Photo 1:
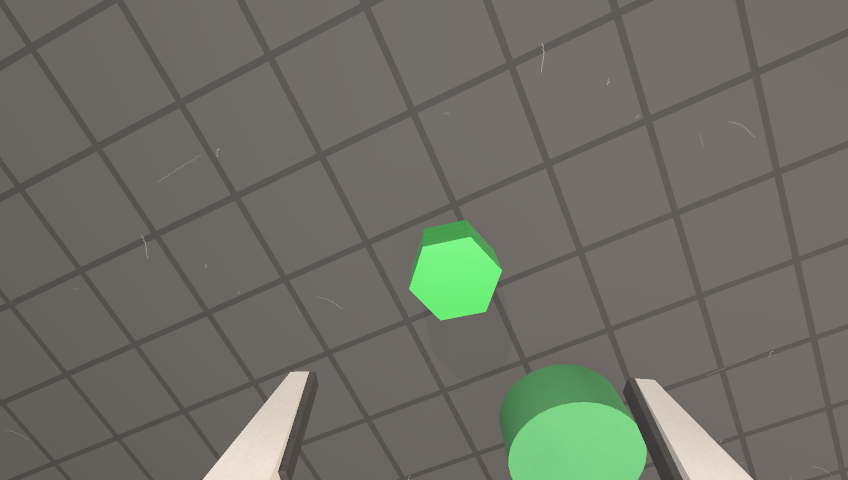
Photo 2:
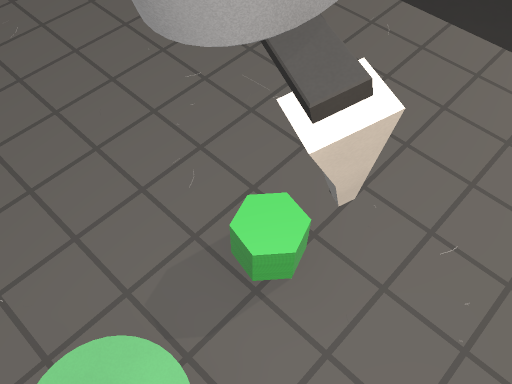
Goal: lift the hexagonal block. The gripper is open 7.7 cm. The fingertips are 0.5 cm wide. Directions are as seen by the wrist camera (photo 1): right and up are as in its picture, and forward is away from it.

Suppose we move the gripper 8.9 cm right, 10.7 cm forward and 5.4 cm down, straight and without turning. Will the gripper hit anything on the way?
Yes

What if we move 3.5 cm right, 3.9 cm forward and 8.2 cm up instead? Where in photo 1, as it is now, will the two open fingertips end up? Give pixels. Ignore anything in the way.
(446, 103) and (673, 105)

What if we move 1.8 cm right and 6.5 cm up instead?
(387, 120) and (695, 123)
